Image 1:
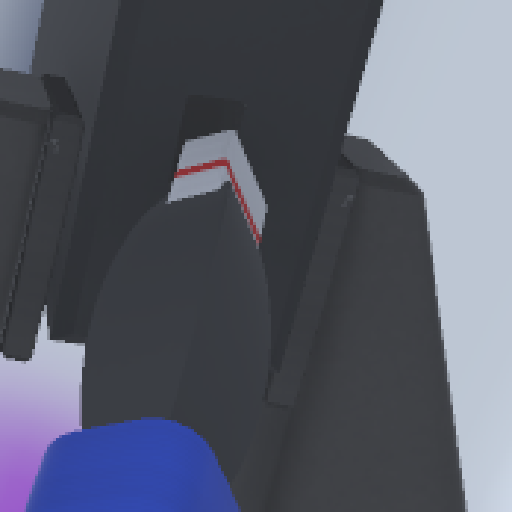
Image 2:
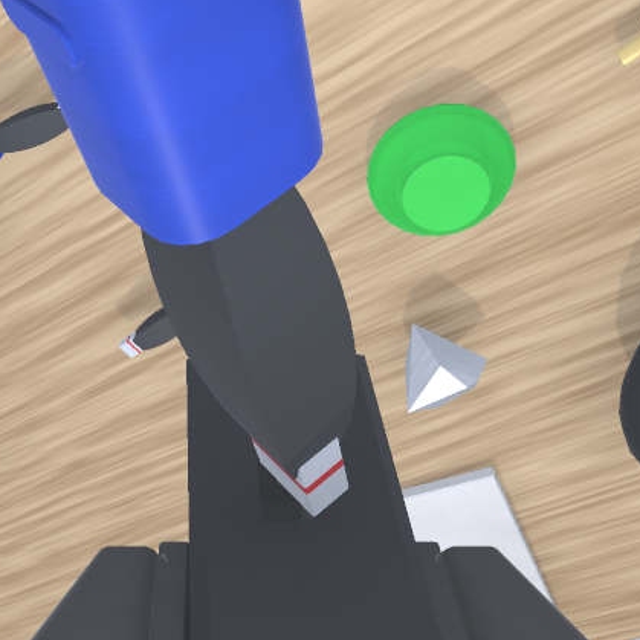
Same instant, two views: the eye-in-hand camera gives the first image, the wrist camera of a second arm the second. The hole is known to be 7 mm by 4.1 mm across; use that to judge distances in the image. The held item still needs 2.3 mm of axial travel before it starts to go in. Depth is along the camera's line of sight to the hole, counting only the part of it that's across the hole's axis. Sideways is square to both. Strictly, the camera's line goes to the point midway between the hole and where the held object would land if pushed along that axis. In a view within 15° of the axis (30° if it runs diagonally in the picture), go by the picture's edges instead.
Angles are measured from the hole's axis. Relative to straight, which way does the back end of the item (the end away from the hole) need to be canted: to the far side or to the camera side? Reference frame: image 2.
Far side

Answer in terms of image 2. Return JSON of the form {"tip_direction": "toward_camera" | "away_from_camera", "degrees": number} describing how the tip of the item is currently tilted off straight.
{"tip_direction": "away_from_camera", "degrees": 15}

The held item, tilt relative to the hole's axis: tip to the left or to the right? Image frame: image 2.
right

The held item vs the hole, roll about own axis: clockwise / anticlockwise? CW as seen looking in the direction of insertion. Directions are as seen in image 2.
anticlockwise
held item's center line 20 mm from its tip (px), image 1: (179, 352)
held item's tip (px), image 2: (304, 475)
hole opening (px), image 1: (206, 145)
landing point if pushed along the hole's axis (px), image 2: (302, 495)
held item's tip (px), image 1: (226, 173)
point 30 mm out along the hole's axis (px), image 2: (314, 134)
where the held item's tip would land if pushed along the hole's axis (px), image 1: (221, 161)
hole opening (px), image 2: (284, 486)
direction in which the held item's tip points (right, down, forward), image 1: [0.29, -0.56, 0.77]

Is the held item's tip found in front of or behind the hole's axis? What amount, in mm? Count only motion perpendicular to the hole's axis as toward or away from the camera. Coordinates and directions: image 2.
in front, 0.7 mm
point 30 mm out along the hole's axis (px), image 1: (289, 353)
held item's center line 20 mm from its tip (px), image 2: (254, 317)

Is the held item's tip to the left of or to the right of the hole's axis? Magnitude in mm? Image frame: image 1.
right, 0.6 mm

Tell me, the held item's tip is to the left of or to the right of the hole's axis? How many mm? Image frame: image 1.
right, 0.6 mm
